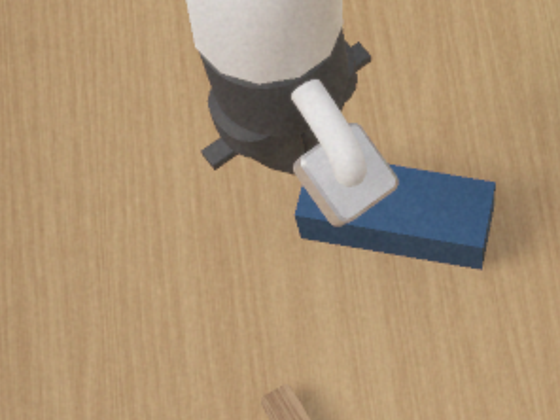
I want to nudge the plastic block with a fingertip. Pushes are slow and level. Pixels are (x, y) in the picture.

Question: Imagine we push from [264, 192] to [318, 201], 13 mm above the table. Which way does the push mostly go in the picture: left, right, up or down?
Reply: right

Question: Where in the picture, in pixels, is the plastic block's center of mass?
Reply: [396, 210]

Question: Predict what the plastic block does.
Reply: It slides along with almost no turn.
